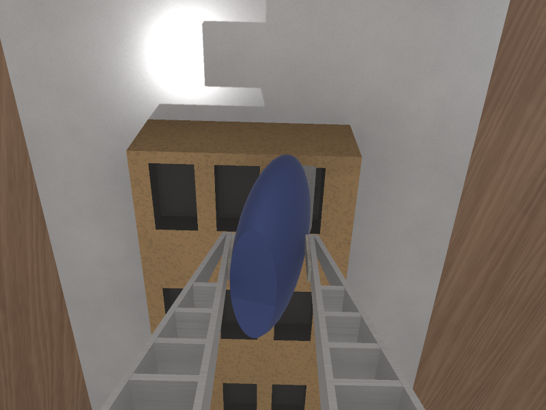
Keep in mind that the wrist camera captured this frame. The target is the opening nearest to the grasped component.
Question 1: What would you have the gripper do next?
Swing the grasped component's tail end 14.2° right, pivoting on its leading end. Shift the grasped component 5.8 mm to the far side. Then guide it straight in.
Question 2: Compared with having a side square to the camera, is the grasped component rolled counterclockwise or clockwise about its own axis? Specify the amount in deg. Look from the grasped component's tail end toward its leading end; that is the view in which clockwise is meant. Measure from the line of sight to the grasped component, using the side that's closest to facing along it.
19.1° counterclockwise
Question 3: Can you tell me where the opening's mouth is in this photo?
x=300, y=201
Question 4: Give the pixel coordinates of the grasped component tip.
x=296, y=194
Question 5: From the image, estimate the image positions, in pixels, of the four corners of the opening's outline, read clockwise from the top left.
x=279, y=166, x=325, y=167, x=319, y=233, x=277, y=232
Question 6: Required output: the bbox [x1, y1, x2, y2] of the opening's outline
[277, 166, 325, 233]
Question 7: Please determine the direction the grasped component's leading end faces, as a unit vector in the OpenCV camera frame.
[0.26, -0.48, 0.84]
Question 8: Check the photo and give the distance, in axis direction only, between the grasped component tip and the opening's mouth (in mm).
3.8
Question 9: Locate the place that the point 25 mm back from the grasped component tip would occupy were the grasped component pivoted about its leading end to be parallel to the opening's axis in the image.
x=299, y=227
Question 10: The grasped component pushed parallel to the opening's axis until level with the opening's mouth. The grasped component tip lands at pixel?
x=296, y=189
